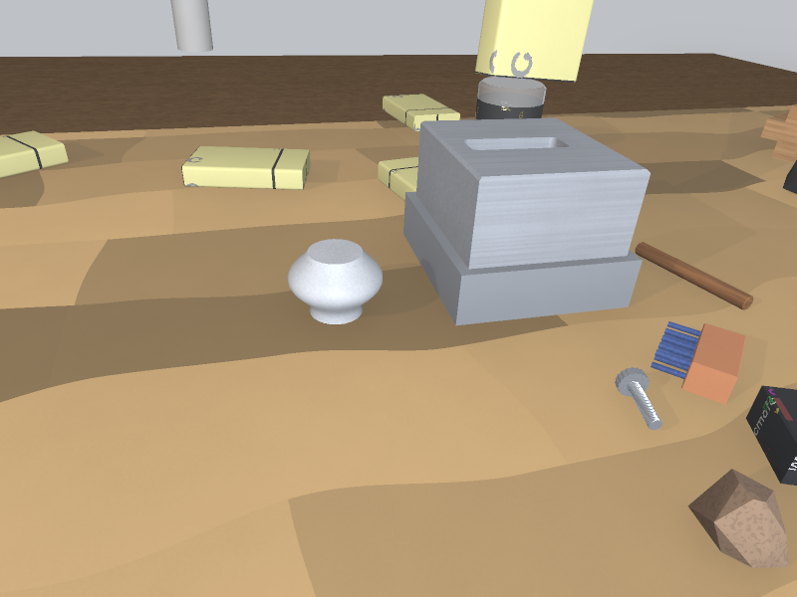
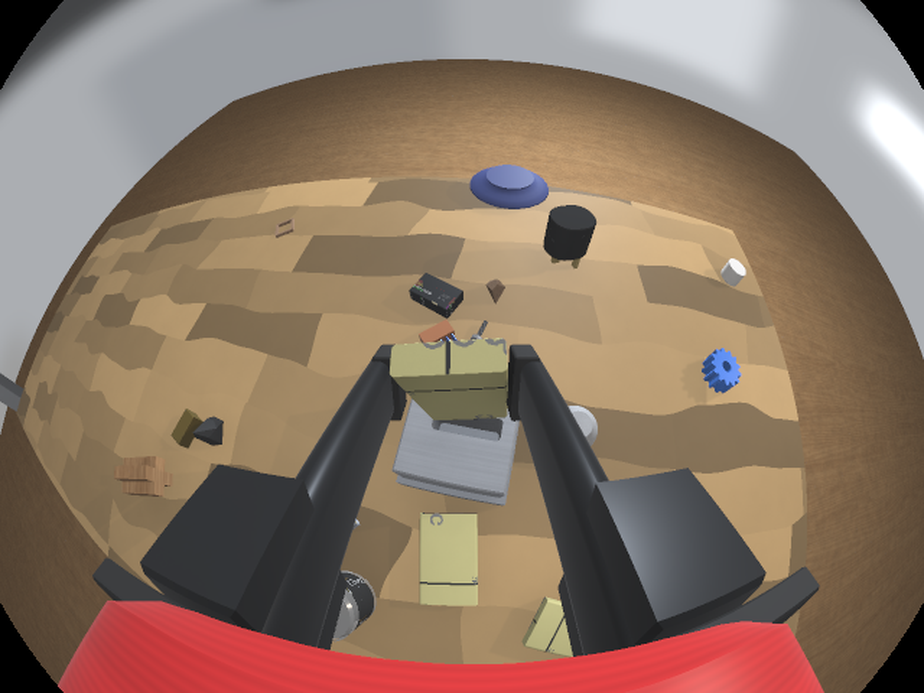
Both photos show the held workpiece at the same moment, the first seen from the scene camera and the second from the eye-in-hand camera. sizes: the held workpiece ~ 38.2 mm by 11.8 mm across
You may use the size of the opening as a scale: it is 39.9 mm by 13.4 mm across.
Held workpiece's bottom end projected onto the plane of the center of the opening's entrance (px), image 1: (516, 144)
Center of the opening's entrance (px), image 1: (516, 143)
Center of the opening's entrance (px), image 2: (467, 424)
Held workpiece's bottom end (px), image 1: (526, 77)
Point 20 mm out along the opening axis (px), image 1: (524, 89)
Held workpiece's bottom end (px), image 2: (469, 408)
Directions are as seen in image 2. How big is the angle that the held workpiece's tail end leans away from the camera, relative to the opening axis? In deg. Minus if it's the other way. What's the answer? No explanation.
-4
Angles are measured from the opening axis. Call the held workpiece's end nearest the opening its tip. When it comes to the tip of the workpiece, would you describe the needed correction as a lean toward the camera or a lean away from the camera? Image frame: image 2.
Toward
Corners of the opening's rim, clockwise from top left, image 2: (436, 406), (503, 419), (499, 441), (430, 428)
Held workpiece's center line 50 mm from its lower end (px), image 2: (454, 373)
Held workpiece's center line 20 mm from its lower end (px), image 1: (537, 15)
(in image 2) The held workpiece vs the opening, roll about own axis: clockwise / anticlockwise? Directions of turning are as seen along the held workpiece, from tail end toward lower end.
Anticlockwise
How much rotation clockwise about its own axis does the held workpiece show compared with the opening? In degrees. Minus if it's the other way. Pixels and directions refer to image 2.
-12
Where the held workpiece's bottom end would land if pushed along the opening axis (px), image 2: (469, 421)
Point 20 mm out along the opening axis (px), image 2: (466, 413)
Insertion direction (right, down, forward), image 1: [-0.04, 0.85, 0.53]
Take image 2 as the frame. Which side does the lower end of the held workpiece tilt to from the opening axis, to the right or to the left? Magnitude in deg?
Right, 6 degrees
